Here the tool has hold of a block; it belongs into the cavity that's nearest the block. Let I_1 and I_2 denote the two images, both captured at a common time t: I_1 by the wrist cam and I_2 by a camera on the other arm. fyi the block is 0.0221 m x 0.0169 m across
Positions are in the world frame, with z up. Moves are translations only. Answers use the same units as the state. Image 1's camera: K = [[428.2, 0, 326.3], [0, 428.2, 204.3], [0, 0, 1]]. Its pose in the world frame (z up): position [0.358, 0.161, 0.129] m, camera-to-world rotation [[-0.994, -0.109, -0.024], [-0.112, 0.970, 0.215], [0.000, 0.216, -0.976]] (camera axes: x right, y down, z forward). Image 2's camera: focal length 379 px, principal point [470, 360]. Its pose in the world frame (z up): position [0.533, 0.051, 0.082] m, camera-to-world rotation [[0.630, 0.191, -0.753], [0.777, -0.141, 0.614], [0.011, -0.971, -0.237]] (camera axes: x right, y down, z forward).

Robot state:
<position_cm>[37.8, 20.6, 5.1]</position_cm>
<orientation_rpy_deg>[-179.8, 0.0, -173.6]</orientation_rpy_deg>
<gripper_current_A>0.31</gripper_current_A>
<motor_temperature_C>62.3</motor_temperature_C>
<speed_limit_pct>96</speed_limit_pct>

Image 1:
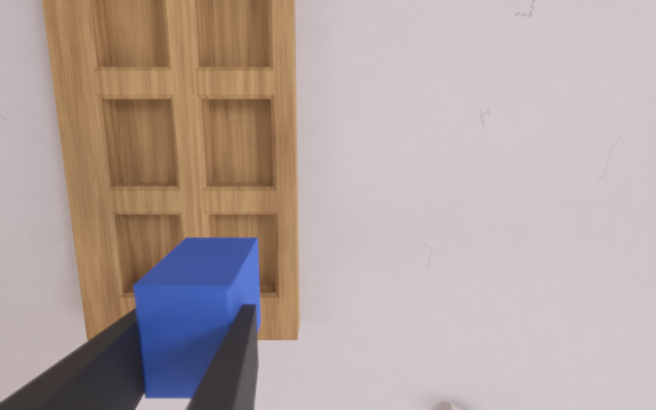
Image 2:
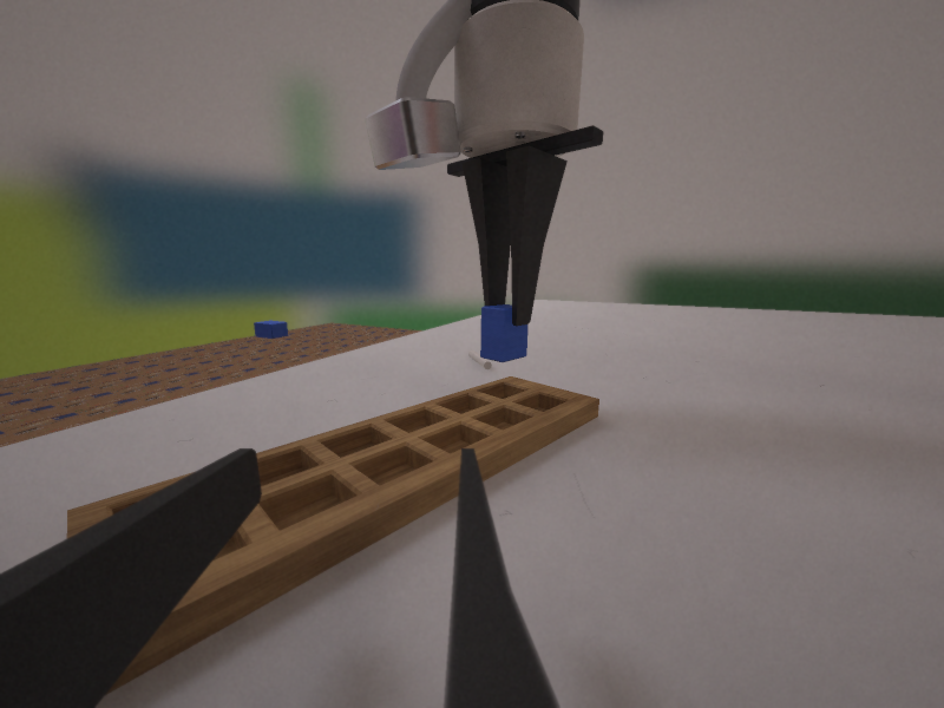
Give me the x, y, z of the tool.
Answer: [37.8, 20.6, 5.1]

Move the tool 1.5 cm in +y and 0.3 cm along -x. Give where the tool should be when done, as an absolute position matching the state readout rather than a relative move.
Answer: [37.5, 22.1, 5.1]
